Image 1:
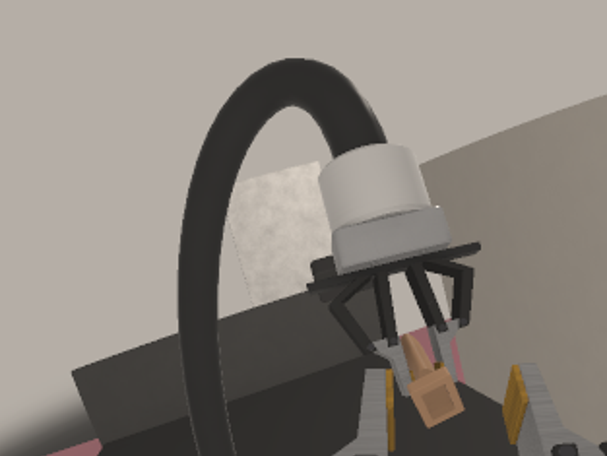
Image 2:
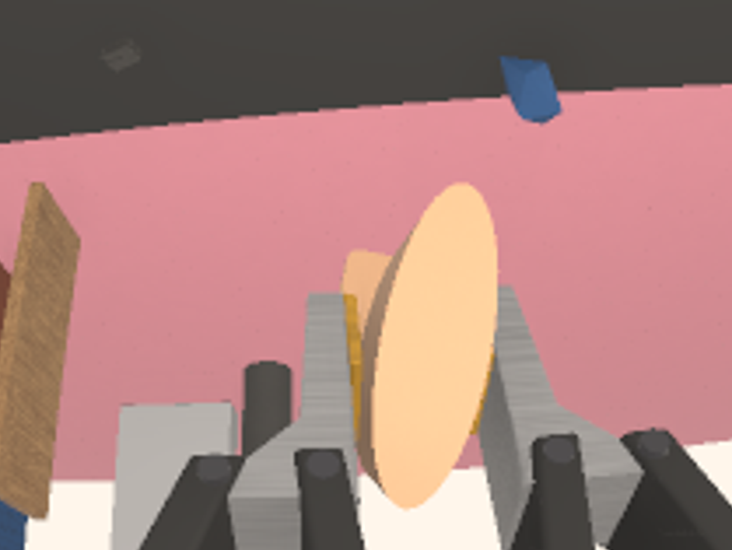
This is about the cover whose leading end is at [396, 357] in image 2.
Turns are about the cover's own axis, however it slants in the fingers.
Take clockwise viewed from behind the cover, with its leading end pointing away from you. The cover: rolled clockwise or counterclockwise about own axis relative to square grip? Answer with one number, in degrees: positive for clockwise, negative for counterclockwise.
+13
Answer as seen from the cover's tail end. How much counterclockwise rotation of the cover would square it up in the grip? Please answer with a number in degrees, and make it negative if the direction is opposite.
+13
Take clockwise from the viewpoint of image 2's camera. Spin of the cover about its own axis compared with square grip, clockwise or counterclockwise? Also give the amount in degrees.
clockwise, 13°
